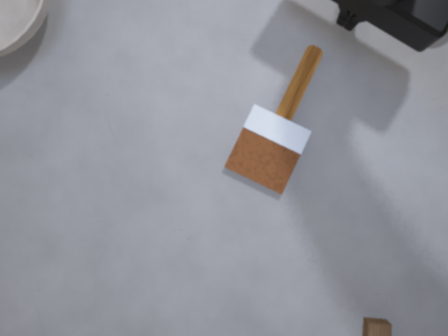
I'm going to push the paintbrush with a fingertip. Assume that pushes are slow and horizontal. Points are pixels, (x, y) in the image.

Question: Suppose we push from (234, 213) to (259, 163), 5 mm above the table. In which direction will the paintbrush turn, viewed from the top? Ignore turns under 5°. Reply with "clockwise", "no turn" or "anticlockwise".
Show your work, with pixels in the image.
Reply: In the image, it goes mostly up.
The center of mass is at (277, 128).
The push's line passes through the center of mass.
Pushing up, through the center of mass, slides it with almost no turn.
Answer: no turn
